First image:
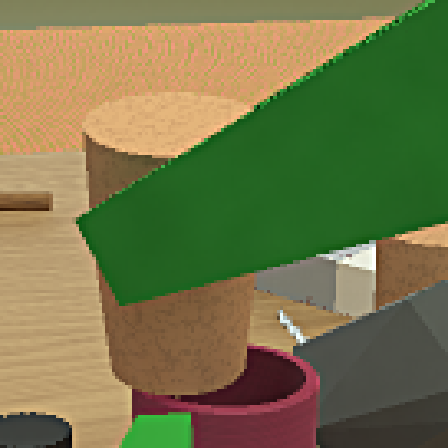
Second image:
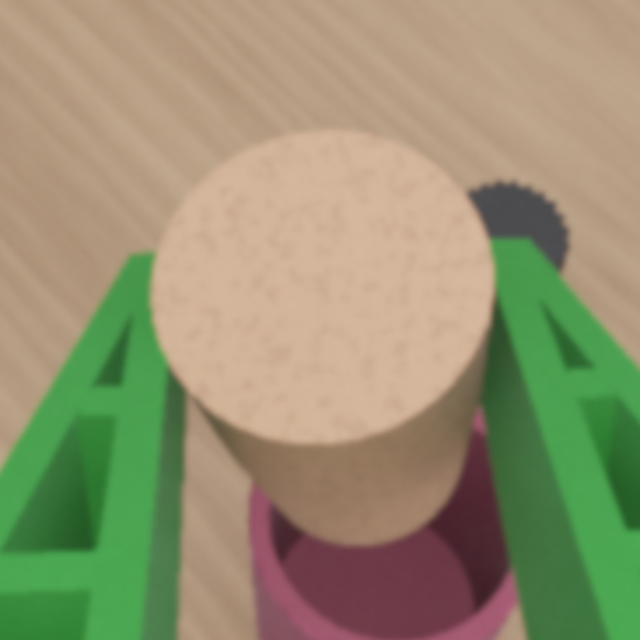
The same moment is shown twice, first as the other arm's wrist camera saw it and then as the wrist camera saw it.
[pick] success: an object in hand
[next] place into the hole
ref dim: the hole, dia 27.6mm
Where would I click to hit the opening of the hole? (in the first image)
(225, 375)
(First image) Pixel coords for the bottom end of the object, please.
(178, 362)
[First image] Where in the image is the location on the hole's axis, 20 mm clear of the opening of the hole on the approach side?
(228, 263)
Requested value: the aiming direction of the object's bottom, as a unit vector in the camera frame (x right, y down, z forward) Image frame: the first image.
[-0.02, 0.86, 0.52]
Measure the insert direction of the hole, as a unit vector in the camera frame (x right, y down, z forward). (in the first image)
[-0.04, 0.92, 0.40]
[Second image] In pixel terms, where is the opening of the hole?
(394, 513)
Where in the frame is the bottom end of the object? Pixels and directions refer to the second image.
(359, 442)
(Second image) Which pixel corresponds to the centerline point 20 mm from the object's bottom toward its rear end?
(343, 377)
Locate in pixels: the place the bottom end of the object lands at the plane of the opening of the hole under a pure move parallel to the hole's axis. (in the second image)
(358, 450)
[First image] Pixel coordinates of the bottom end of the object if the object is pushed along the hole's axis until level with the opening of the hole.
(178, 375)
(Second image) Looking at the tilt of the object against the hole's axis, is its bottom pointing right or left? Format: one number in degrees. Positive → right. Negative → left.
6.7
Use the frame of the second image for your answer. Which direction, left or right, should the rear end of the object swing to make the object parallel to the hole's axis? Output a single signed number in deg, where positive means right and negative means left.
6.7
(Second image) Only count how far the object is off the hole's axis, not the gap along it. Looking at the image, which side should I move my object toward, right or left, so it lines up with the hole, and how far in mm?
Right, 5 mm
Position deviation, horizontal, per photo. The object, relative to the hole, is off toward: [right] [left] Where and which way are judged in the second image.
Left
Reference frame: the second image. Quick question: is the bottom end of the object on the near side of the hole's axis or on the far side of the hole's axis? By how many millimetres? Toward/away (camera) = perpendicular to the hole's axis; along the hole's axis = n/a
6 mm to the far side
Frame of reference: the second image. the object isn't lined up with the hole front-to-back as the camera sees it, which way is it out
back, away from the camera
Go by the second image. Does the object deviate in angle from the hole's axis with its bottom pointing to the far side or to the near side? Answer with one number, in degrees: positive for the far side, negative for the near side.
3.0
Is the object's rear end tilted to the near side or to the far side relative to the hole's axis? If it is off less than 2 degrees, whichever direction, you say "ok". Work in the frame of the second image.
Near side
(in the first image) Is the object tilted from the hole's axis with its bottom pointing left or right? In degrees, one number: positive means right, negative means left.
1.2
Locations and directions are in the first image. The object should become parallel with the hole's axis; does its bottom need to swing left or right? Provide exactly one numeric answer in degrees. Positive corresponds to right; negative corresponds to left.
-1.2
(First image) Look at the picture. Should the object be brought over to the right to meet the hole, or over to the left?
right
